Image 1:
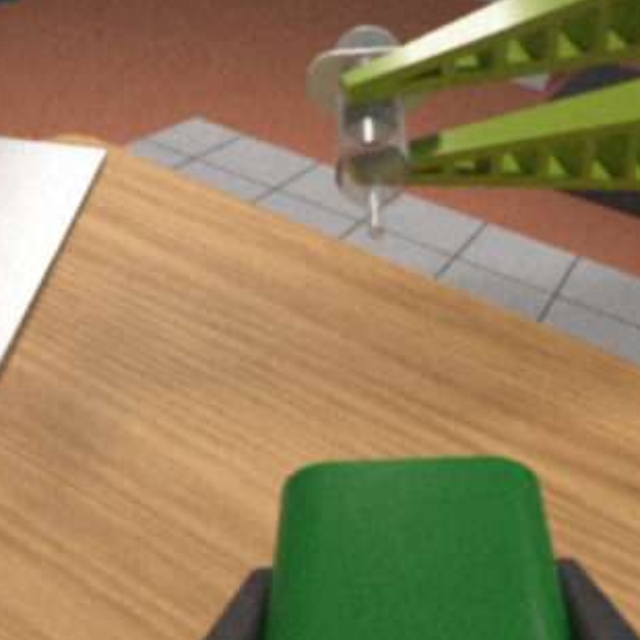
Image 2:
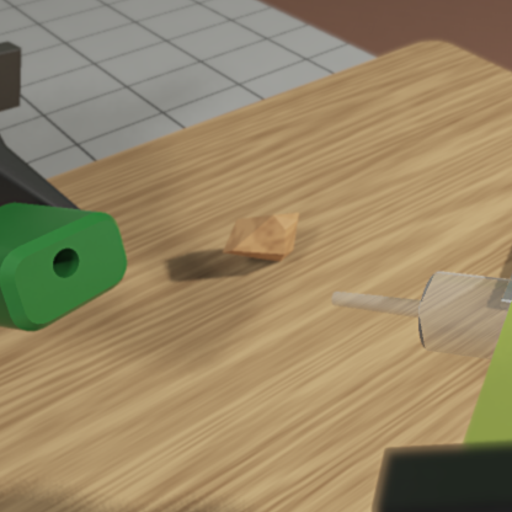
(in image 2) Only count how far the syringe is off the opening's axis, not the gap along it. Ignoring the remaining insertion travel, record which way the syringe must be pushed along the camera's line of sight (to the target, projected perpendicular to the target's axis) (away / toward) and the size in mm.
Toward, 7.2 mm
